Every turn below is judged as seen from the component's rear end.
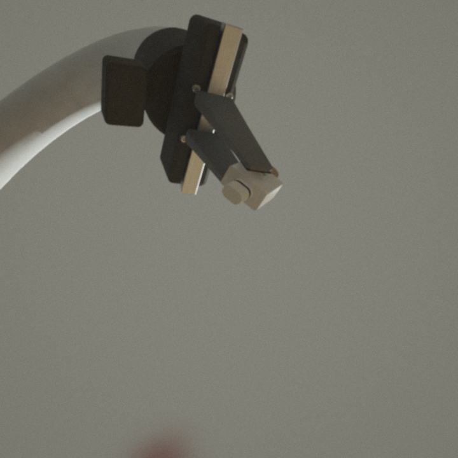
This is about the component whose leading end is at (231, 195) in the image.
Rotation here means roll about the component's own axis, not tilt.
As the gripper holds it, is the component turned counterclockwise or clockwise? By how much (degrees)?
Counterclockwise, 11 degrees
